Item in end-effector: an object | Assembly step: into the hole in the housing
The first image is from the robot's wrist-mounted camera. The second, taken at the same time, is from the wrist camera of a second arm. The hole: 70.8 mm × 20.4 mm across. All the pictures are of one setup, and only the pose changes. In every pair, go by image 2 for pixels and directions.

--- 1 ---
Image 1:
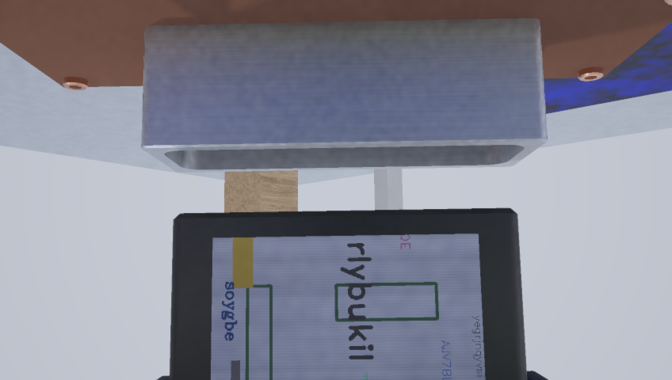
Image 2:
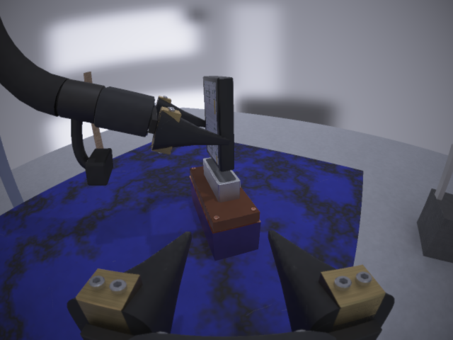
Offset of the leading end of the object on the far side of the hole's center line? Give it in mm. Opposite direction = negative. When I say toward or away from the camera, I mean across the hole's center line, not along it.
0.0

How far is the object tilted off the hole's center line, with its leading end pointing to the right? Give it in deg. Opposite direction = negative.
0

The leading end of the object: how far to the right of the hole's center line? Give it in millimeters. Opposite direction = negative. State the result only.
0.0

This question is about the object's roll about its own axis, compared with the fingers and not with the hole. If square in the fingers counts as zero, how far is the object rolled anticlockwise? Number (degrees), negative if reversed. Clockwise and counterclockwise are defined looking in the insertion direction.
0
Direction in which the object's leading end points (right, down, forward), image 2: [0.02, 0.90, 0.45]

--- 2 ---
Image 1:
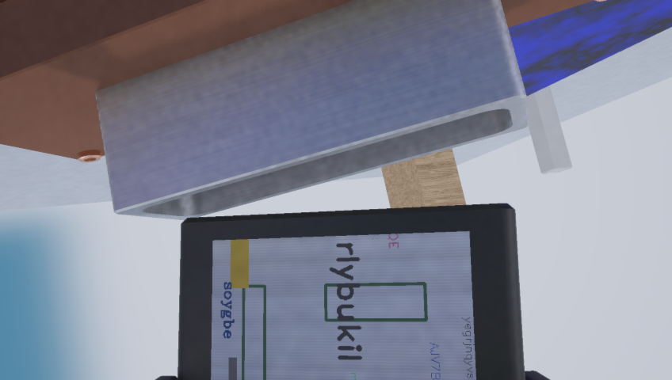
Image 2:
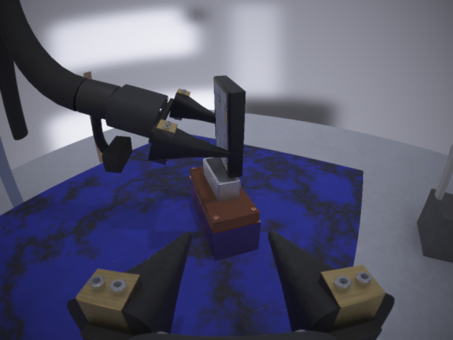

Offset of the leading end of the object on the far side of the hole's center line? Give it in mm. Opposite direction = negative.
2.4

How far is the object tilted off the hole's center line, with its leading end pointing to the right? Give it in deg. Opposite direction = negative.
-1

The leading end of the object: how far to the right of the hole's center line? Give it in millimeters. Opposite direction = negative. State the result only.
10.7

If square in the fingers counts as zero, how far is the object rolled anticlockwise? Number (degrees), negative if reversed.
14
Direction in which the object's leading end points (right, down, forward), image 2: [0.00, 0.79, 0.61]
